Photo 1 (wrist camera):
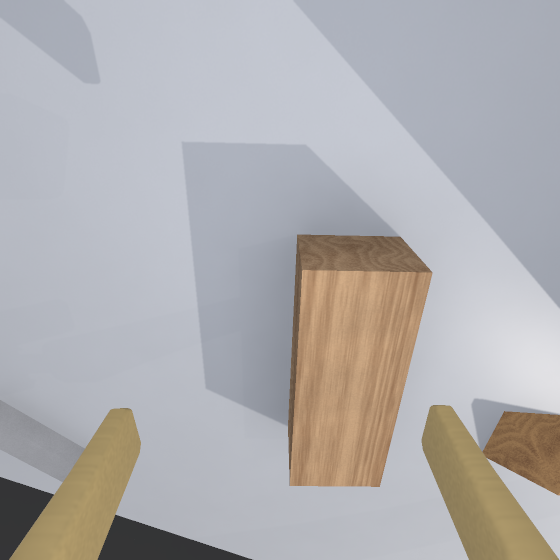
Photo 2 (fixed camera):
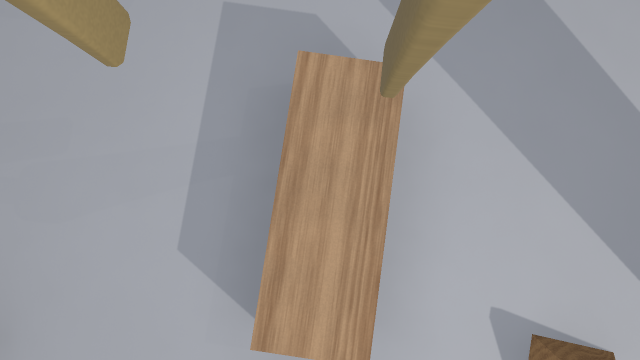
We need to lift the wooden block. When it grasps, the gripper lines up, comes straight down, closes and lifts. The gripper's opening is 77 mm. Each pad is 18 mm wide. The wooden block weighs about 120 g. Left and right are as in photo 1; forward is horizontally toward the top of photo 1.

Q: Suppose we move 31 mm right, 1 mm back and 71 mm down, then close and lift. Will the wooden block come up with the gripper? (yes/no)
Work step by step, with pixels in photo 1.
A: Open fingertips: (262, 296) and (434, 295)
Their height above the table: 12 mm
Way in: clear.
The fingers overlap it by 25 mm from their tips.
Width at the pads: 46 mm
Once gripped, the pads press on it head-on.
Weight: about 120 g
Center of mass: (341, 369), 37 mm horizontally from the middle of where it's gripped
The pads can hold that.
Answer: yes
